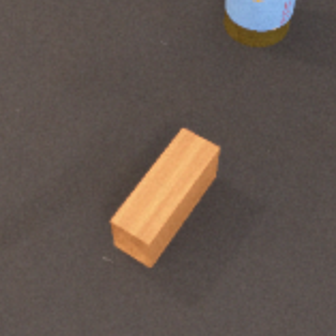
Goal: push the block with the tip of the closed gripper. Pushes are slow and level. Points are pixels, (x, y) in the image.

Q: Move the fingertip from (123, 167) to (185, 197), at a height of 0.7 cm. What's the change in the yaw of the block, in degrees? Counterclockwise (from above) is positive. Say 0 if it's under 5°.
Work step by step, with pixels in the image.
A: In the image, it goes mostly right.
The center of mass is at (167, 197). Projected to the push's height, it's at (167, 204).
The push's line passes above the center of mass.
Pushing right, above the center of mass, turns it clockwise.
Answer: -32
